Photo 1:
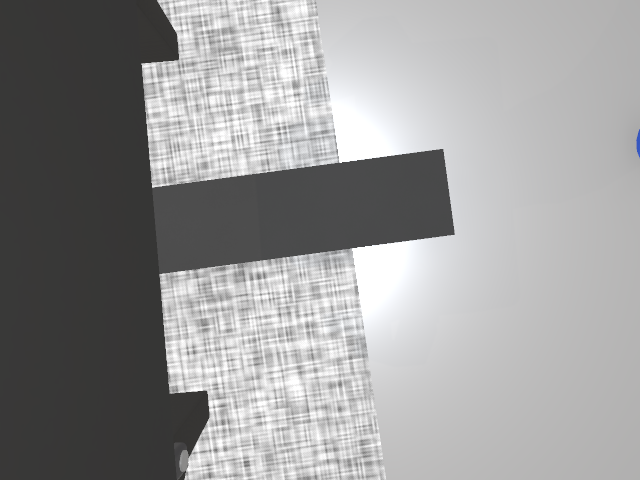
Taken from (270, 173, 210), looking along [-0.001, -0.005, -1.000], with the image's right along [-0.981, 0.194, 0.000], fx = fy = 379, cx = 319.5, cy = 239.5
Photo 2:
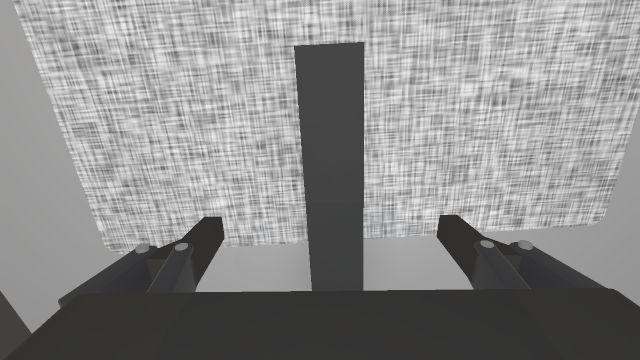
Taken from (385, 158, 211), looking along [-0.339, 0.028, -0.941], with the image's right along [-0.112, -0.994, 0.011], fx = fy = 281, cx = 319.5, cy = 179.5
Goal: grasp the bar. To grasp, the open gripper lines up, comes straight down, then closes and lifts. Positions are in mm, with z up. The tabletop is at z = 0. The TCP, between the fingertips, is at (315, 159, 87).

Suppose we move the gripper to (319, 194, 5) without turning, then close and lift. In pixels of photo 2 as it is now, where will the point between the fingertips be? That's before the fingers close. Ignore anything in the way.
(280, 174)

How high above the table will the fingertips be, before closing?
5 mm

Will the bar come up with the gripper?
No
